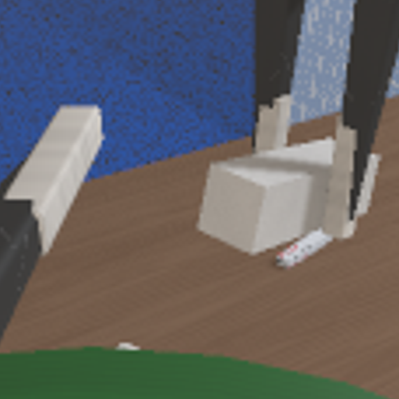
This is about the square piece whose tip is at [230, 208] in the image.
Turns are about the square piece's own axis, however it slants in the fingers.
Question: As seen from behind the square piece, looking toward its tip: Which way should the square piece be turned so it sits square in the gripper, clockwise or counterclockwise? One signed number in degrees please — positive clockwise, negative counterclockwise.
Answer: 5

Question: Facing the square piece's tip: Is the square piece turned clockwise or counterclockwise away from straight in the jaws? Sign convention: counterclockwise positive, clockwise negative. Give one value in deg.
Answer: -5
